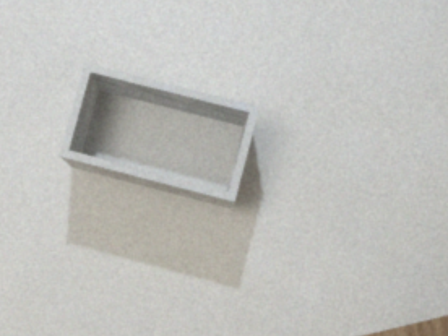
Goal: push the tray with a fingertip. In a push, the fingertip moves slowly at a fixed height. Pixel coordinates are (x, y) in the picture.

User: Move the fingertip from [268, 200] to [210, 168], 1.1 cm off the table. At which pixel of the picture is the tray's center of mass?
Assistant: [160, 140]

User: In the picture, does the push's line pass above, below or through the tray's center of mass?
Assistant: Through it

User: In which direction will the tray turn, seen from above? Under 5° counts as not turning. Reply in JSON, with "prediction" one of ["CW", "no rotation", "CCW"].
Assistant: {"prediction": "no rotation"}
